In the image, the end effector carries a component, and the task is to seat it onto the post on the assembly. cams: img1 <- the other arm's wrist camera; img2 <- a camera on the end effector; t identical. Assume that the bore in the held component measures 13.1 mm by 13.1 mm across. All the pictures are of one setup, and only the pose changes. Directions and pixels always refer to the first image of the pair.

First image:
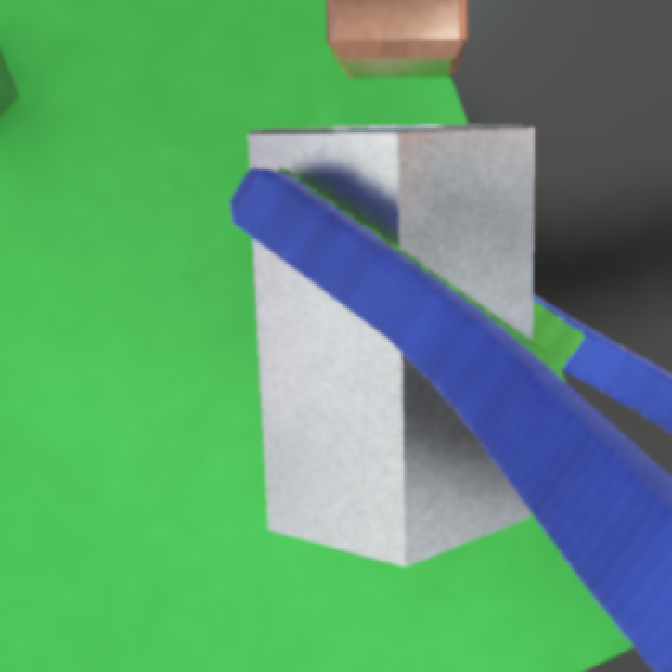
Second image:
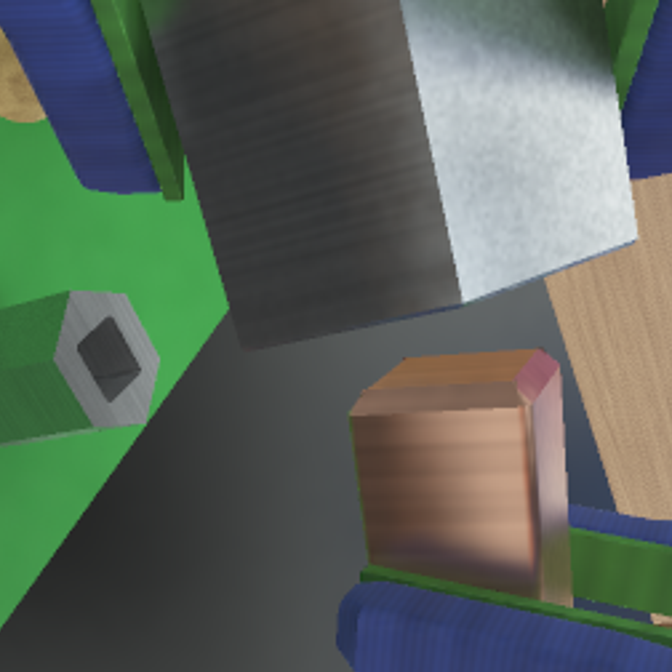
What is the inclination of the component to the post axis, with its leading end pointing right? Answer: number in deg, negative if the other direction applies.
-0.7
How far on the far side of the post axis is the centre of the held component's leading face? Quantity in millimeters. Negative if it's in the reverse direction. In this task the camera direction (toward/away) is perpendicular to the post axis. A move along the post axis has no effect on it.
2
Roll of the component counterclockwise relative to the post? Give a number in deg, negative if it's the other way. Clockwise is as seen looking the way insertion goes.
-4.8
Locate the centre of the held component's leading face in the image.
(388, 126)
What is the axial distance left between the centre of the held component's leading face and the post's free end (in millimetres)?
5 mm

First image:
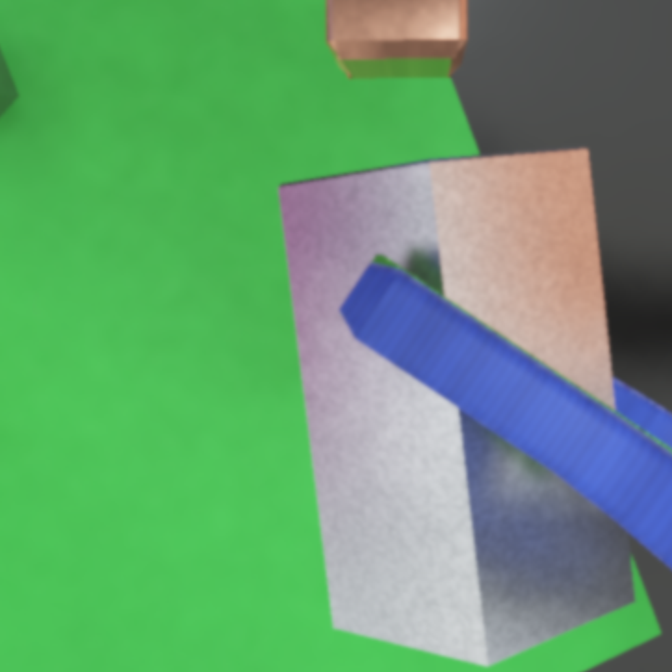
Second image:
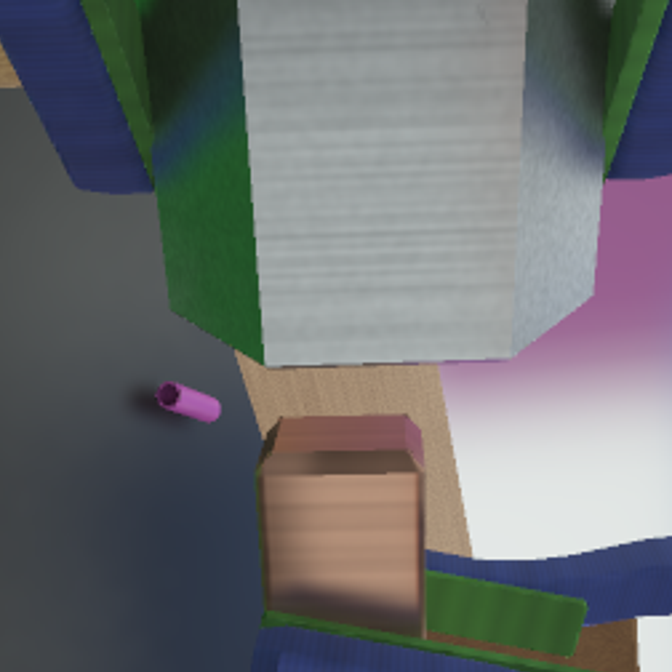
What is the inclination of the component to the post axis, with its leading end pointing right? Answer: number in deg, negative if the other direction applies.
-6.4
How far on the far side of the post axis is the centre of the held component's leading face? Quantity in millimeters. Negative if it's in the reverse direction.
-3
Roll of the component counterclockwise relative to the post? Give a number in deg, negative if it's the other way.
1.5
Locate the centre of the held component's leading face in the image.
(431, 169)
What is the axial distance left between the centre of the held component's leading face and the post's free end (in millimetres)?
10 mm

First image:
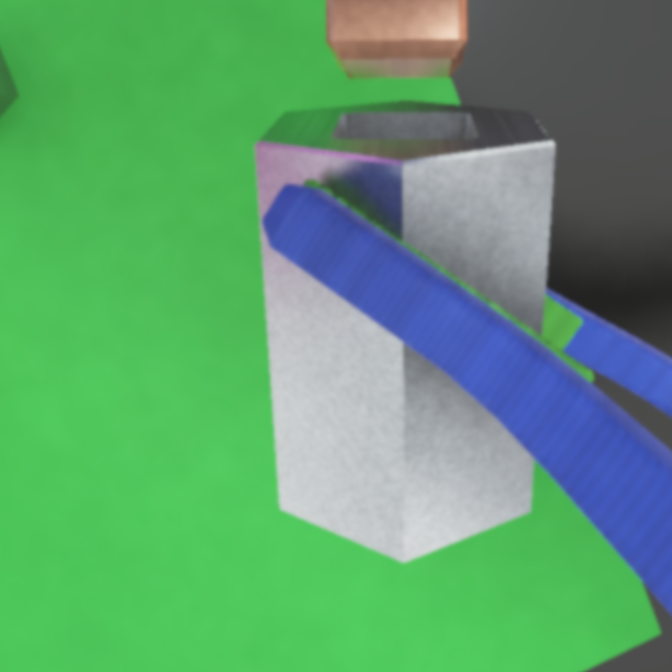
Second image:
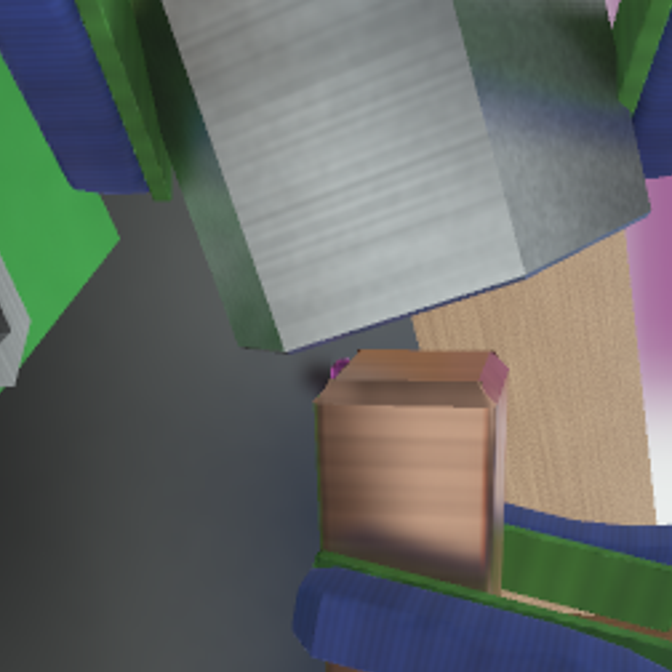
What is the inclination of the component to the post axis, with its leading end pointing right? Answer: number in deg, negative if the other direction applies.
0.2
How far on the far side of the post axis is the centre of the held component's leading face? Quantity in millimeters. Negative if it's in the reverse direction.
-1
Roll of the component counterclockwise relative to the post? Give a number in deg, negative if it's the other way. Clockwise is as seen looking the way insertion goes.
-0.4
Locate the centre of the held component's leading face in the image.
(405, 124)
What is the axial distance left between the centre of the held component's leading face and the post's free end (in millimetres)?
6 mm
